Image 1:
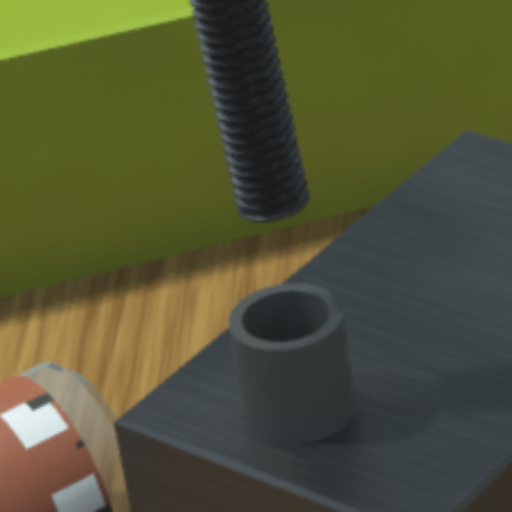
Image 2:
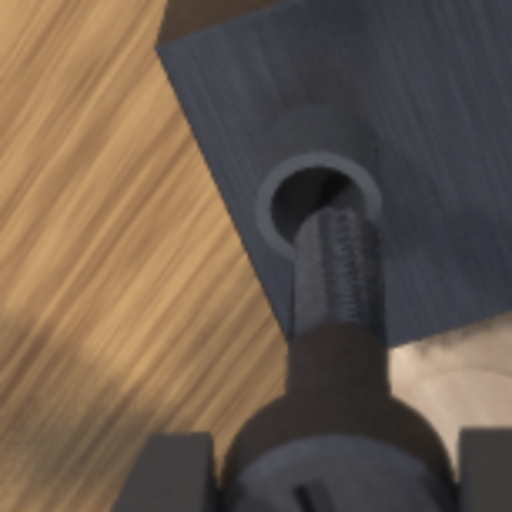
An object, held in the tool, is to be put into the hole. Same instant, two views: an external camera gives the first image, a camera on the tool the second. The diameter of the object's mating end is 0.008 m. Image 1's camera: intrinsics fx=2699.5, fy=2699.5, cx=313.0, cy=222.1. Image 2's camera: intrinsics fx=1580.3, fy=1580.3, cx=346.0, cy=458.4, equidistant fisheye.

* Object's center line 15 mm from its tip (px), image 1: (245, 78)
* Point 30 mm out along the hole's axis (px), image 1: (250, 73)
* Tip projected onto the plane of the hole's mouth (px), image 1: (287, 300)
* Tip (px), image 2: (338, 245)
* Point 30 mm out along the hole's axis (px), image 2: (318, 372)
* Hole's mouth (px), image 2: (318, 210)
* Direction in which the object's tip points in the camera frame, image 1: [0.19, 0.87, 0.45]
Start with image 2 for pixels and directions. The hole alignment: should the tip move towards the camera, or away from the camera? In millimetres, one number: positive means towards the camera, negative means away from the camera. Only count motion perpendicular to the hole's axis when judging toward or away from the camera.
-2.4
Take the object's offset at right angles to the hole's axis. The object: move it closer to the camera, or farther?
Farther
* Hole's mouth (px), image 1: (285, 316)
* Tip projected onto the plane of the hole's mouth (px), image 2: (336, 188)
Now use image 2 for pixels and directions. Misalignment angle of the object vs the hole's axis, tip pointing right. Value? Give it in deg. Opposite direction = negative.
1
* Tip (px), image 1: (274, 205)
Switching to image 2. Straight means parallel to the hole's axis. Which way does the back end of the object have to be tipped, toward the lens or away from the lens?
Away from the lens
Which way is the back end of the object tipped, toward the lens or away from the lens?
Toward the lens
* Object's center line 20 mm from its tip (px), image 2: (337, 332)
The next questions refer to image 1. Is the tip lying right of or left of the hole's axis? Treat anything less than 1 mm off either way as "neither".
neither
